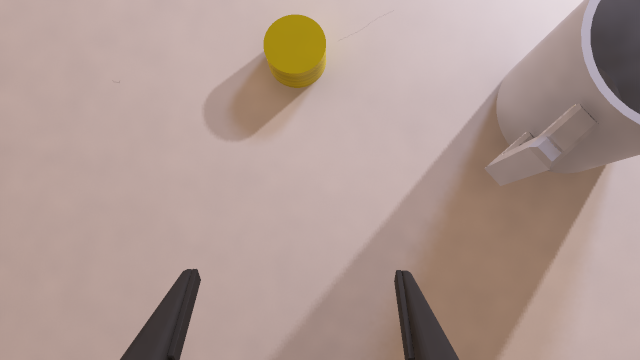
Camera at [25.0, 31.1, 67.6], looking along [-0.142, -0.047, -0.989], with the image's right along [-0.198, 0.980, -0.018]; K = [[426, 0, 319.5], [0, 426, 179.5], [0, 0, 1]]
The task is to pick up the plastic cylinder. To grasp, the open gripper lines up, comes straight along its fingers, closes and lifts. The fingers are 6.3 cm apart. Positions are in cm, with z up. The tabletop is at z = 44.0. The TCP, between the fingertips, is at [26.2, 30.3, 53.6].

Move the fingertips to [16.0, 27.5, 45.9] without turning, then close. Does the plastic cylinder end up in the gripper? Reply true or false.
false
